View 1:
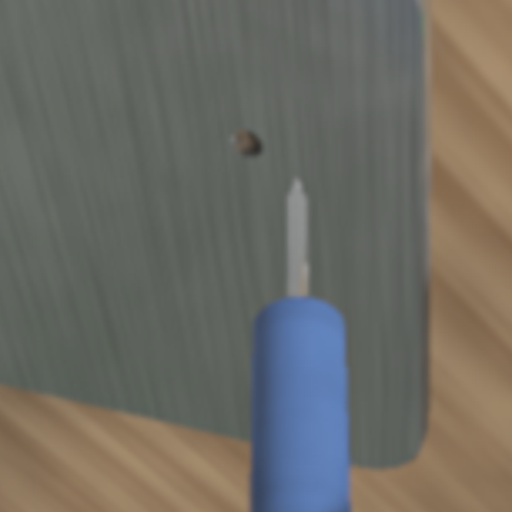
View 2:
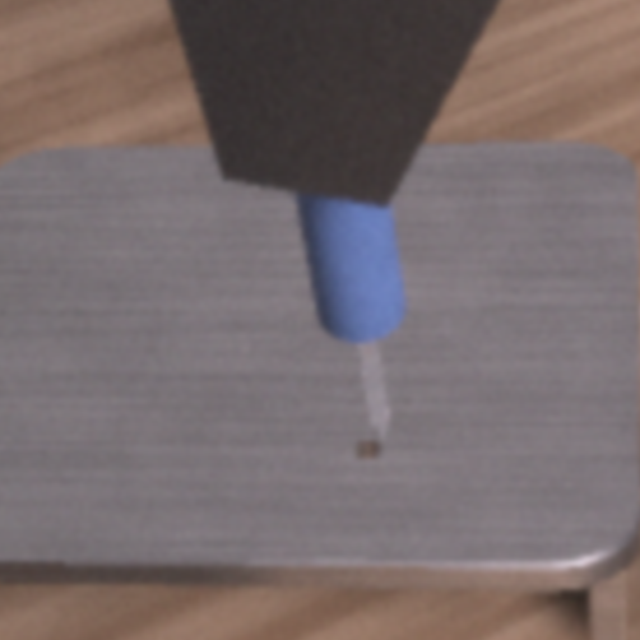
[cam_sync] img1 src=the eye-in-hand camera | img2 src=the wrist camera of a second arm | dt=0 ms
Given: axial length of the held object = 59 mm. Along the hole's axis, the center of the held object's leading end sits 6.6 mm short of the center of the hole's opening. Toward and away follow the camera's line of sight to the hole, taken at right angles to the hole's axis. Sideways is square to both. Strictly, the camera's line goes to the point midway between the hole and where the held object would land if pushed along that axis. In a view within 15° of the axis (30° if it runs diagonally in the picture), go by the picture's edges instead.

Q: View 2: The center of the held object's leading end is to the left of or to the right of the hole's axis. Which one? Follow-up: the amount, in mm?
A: Right, 2 mm
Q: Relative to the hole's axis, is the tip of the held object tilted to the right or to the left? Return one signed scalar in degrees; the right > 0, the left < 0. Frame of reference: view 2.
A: 4
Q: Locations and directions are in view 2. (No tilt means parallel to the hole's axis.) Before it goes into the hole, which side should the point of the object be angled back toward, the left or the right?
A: It should be angled back toward the left.
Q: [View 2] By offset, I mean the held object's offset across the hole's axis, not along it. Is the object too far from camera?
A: No
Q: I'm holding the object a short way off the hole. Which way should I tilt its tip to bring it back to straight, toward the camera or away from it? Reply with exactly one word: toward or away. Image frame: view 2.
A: toward
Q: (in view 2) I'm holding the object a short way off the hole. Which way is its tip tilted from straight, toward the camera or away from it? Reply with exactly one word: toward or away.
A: away
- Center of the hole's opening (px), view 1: (247, 143)
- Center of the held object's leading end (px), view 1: (296, 180)
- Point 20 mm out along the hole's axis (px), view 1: (174, 280)
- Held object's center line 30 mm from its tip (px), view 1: (299, 428)
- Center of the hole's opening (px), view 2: (367, 449)
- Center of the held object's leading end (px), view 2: (383, 436)
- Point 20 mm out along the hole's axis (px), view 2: (355, 273)
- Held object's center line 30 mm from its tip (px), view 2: (347, 225)
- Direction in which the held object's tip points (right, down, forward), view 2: [0.14, 0.74, 0.65]
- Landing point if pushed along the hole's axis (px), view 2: (387, 495)
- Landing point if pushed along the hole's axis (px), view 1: (317, 136)
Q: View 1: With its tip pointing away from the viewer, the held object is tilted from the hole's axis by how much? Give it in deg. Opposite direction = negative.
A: 7
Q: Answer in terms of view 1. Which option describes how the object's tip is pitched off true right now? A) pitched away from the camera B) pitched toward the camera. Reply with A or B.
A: A
